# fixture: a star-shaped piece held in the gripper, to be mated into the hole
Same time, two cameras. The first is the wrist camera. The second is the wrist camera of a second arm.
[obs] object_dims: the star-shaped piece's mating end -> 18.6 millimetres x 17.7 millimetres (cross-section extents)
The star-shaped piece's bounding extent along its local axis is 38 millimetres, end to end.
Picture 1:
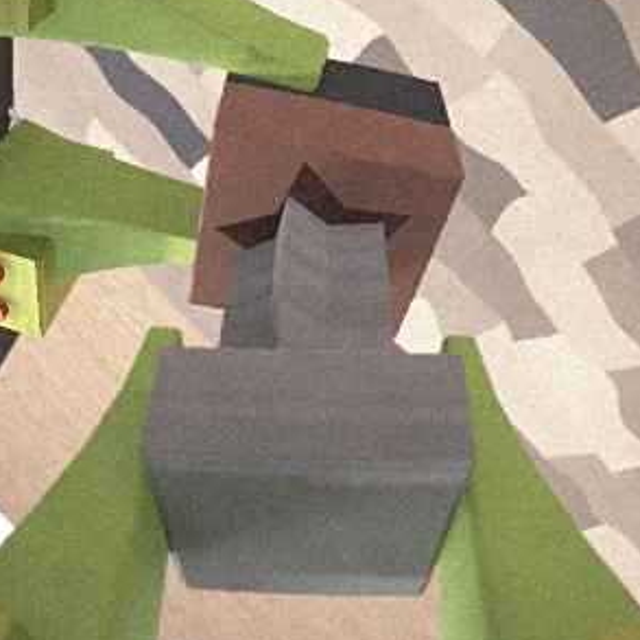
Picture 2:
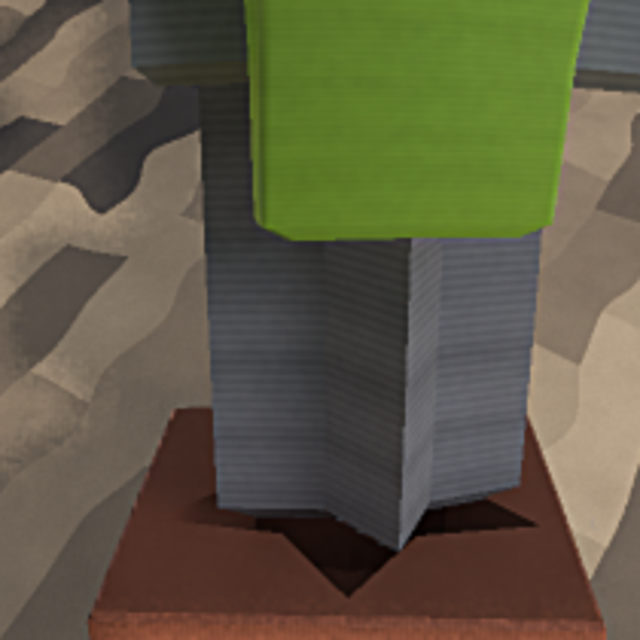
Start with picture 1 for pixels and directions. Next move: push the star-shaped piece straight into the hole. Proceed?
No. Turn the star-shaped piece 11 deg clockwise, as seen from its rear end. Then push it straight in.
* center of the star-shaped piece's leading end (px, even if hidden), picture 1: (313, 252)
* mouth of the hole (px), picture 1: (315, 246)
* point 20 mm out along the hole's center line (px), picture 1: (312, 375)
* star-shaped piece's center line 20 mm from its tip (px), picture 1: (310, 381)
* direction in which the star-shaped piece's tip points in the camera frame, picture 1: [0.06, -0.68, 0.73]
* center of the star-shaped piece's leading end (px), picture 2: (362, 490)
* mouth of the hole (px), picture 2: (349, 492)
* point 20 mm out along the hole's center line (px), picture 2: (353, 175)
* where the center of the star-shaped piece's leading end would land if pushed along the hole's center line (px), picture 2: (362, 493)
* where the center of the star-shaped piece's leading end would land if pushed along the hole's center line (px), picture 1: (313, 251)
